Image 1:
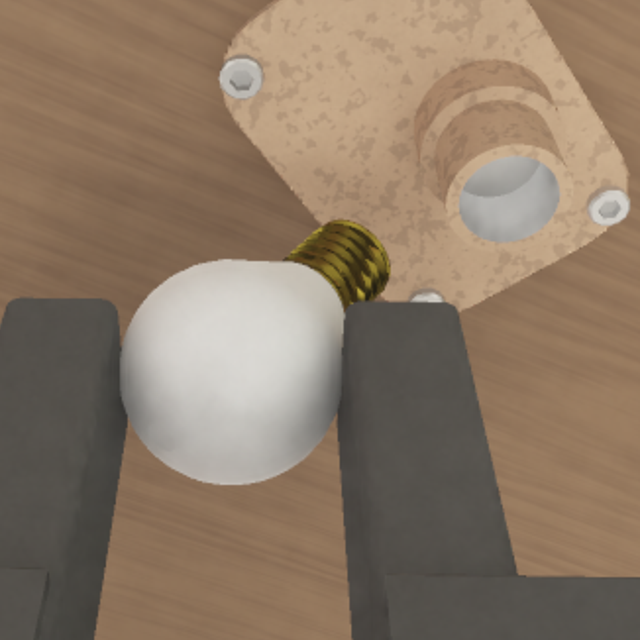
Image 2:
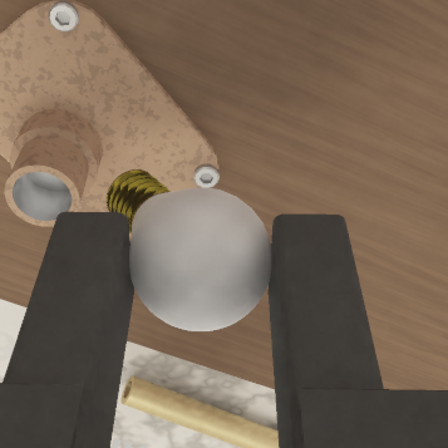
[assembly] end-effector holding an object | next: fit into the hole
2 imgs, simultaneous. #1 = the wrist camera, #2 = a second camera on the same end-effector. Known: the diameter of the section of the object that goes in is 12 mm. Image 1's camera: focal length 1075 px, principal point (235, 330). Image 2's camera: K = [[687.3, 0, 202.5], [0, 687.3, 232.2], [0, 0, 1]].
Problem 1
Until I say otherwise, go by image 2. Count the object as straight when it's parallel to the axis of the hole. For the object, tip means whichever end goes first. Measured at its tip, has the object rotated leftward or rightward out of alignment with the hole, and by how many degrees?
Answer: Leftward, 31.4°
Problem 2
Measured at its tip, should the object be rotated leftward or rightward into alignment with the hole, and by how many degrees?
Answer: Rightward, 31.4°
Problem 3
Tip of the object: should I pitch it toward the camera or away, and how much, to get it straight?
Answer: Toward, 15.5°
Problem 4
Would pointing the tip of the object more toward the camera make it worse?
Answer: No
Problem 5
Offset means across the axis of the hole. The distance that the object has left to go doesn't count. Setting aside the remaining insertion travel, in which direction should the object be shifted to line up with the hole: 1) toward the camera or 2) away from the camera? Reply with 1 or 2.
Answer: 2
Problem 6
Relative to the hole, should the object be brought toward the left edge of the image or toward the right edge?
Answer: It should be brought toward the left edge.
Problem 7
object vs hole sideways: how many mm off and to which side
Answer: 17.8 mm, right
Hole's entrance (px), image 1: (509, 200)
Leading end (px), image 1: (353, 256)
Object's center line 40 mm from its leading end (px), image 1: (162, 436)
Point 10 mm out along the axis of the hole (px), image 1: (523, 241)
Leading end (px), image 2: (130, 193)
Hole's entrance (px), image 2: (42, 197)
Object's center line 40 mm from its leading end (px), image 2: (241, 296)
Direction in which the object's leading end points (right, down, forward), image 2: [-0.54, -0.48, 0.69]
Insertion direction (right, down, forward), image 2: [0.03, -0.61, 0.79]
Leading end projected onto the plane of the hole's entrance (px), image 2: (133, 178)
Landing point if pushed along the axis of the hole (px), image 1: (351, 232)
